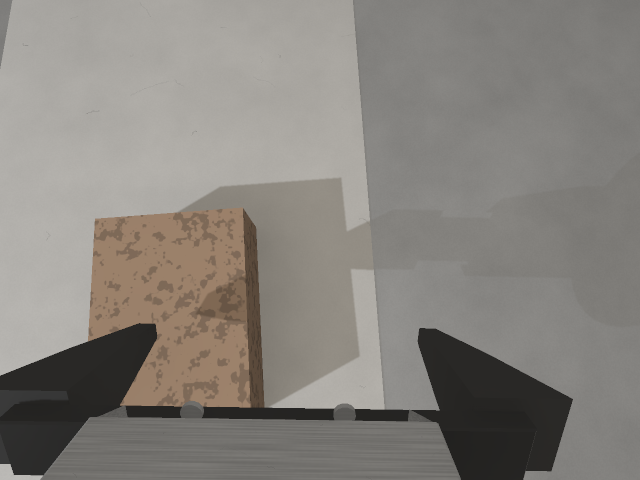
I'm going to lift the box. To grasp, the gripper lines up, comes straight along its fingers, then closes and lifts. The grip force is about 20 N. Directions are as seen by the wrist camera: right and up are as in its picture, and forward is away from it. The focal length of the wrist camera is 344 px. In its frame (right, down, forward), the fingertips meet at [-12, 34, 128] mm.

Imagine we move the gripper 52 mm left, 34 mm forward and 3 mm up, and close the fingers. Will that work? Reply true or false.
true

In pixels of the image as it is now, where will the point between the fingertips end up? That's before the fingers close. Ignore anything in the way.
[185, 307]

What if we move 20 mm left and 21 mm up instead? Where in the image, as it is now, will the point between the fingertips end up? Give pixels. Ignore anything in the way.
[233, 276]

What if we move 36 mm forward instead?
[294, 312]

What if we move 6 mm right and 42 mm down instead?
[304, 444]
